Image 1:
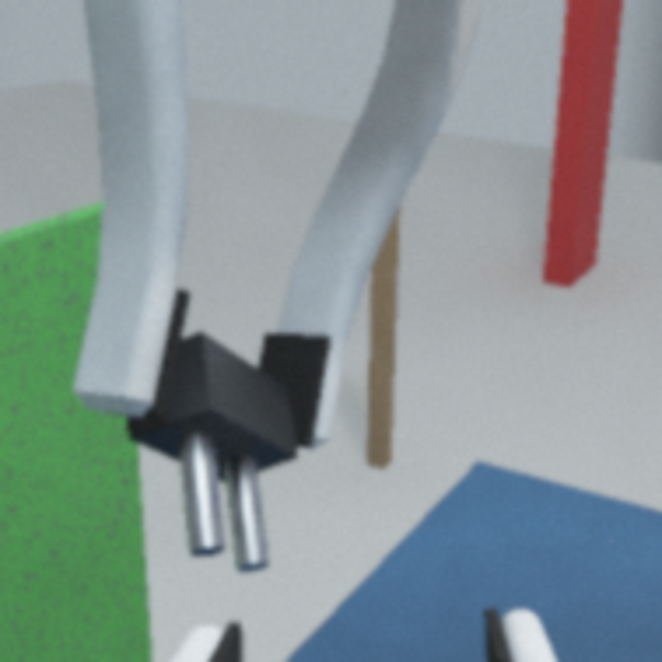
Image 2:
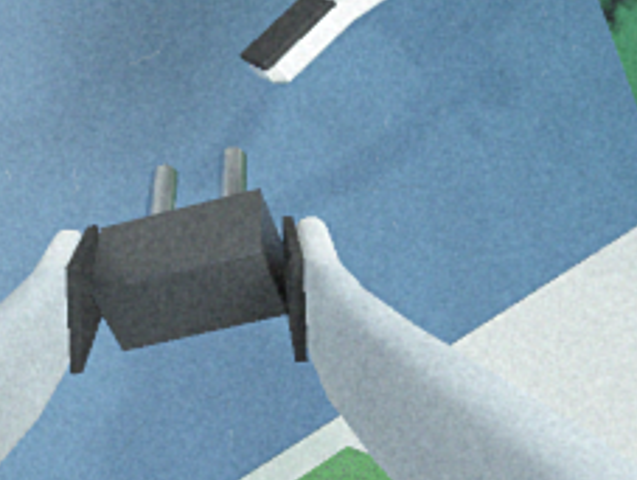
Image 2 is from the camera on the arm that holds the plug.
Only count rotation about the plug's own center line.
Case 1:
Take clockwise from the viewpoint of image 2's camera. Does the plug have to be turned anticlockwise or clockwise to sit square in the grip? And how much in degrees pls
clockwise, 16°
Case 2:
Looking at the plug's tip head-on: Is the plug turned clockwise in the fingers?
yes
